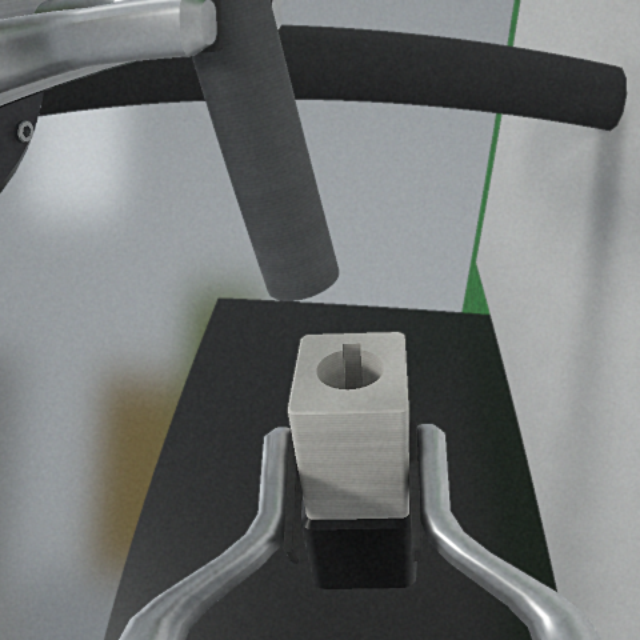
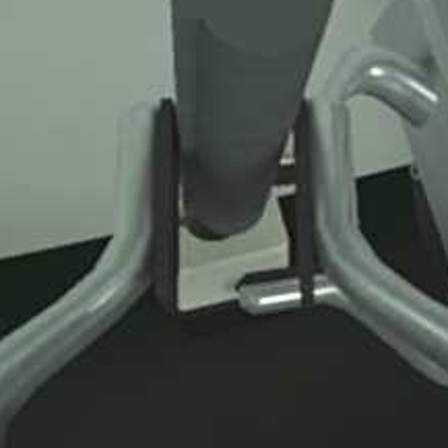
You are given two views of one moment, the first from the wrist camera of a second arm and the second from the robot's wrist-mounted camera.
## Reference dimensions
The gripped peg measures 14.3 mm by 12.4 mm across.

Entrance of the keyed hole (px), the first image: (350, 368)
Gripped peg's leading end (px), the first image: (303, 279)
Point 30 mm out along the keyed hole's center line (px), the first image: (339, 218)
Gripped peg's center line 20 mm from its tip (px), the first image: (270, 169)
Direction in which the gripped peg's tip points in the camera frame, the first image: [0.17, 0.74, 0.65]
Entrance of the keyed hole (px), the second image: (213, 210)
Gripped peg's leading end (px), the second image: (229, 200)
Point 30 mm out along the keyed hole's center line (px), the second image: (199, 149)
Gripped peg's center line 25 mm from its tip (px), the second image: (235, 163)
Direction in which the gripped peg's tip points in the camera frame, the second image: [-0.12, 0.38, 0.92]
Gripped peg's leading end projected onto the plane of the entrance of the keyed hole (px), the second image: (236, 237)
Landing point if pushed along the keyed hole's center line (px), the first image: (314, 379)
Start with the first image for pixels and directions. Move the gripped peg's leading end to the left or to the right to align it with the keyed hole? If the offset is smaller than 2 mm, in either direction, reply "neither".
Right
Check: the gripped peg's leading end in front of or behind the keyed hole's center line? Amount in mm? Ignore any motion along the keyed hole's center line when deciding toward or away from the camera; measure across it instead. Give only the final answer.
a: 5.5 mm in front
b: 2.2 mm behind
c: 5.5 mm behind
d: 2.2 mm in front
d
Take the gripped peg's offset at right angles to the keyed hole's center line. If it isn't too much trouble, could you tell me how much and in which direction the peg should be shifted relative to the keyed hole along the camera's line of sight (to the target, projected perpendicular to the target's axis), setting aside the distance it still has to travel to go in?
2.2 mm away from the camera
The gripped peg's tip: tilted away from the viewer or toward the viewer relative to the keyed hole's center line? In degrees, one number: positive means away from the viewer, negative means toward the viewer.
2
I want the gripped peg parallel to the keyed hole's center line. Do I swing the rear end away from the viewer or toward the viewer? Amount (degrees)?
Away, 2°
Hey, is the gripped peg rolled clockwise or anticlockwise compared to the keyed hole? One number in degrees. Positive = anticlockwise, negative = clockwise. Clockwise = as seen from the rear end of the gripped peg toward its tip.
-2
